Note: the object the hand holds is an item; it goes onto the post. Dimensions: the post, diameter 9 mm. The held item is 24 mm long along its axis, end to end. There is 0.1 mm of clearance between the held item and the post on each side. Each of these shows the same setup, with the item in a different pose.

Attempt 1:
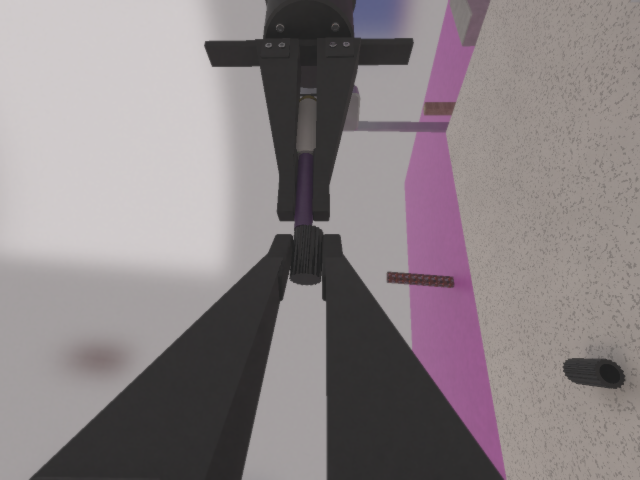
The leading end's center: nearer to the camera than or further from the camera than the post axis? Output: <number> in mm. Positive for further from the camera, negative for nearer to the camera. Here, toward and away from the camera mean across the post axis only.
-0.6
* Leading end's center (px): (308, 232)
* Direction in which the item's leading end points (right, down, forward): [0.04, -0.86, 0.50]

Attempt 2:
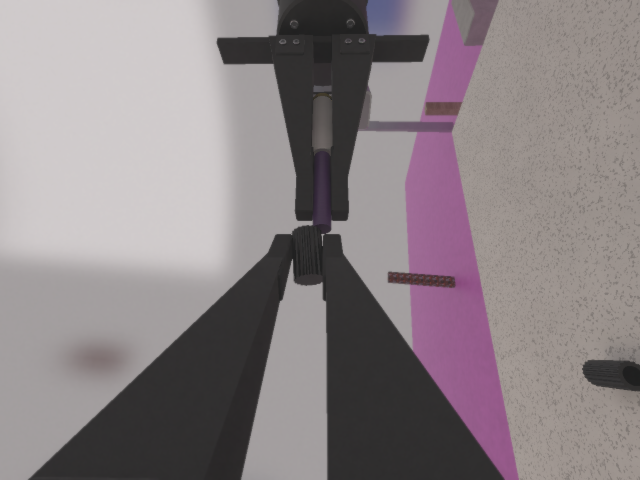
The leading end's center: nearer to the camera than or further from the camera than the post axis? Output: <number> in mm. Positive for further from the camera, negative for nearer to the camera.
2.1
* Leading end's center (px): (306, 232)
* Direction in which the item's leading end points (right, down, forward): [-0.08, -0.88, 0.48]

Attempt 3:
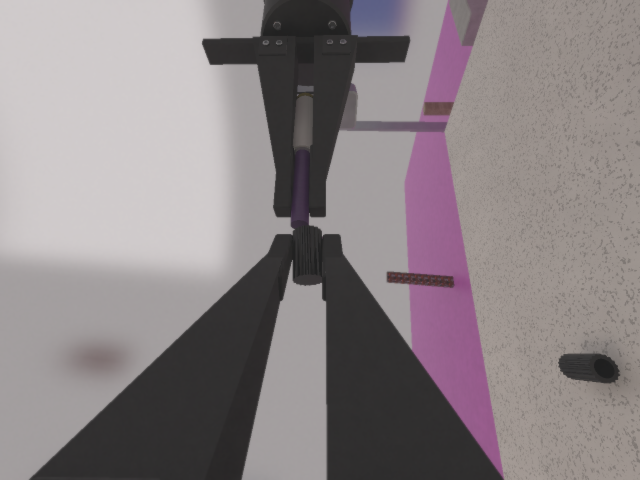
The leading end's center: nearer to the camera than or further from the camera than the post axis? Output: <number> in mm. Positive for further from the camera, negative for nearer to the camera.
-0.7
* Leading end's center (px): (307, 232)
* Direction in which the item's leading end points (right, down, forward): [-0.05, -0.88, 0.47]

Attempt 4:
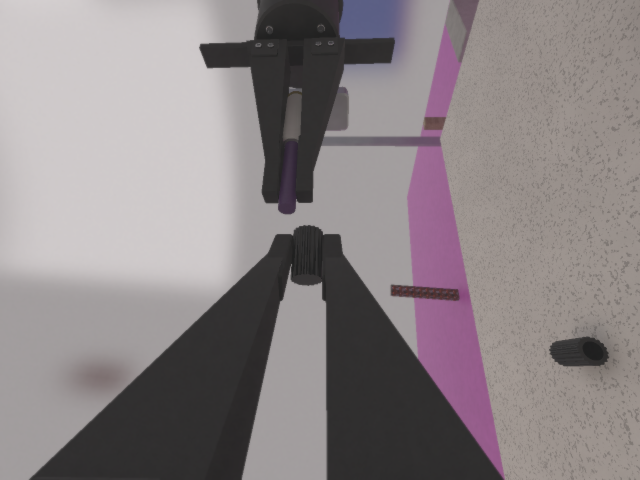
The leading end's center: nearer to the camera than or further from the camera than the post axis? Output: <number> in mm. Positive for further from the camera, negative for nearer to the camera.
-1.2
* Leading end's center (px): (308, 232)
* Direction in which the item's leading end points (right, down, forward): [0.01, -0.87, 0.49]

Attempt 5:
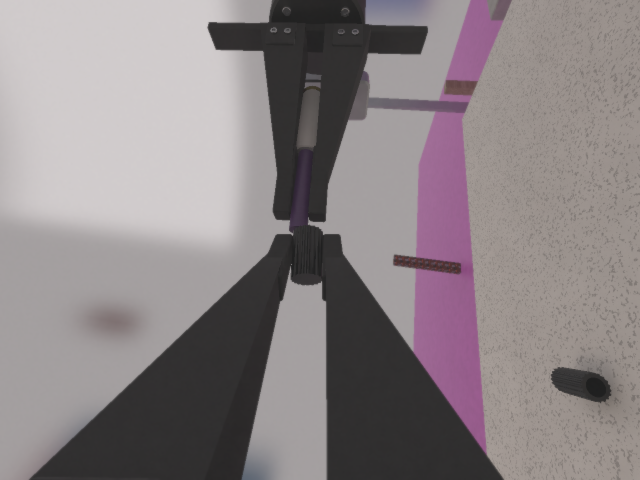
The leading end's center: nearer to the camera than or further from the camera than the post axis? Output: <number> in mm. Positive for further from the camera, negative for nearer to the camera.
-1.1
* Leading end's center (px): (308, 232)
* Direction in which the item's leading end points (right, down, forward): [0.01, -0.86, 0.50]

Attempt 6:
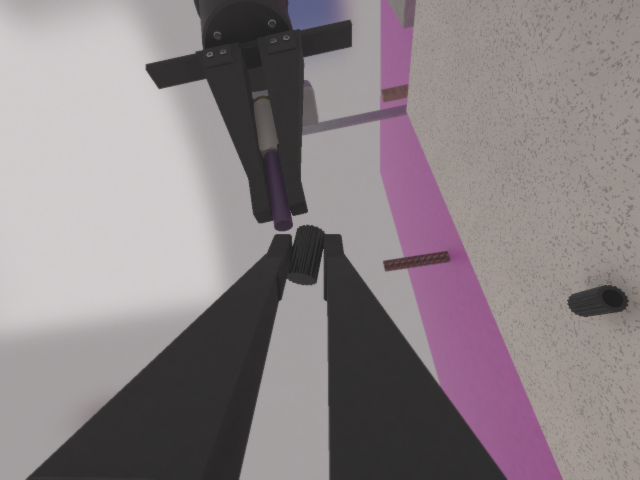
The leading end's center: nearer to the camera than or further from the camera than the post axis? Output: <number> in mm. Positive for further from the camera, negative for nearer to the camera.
3.3
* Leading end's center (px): (311, 232)
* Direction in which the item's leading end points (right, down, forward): [0.17, -0.86, 0.49]

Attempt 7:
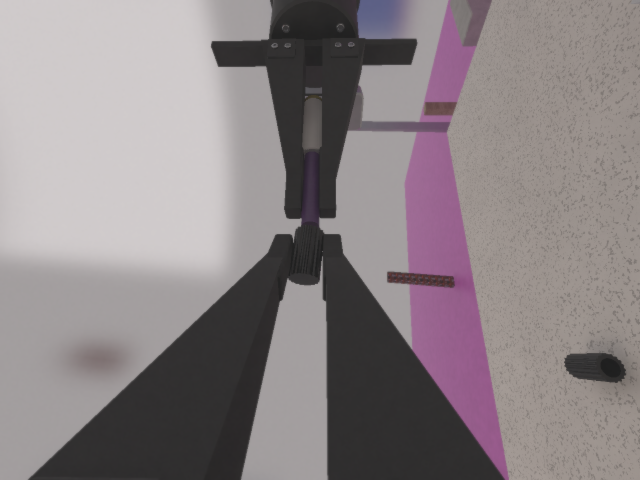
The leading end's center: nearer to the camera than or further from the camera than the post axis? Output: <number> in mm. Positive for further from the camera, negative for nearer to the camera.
-2.1
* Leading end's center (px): (309, 232)
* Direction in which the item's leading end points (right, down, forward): [0.10, -0.86, 0.50]
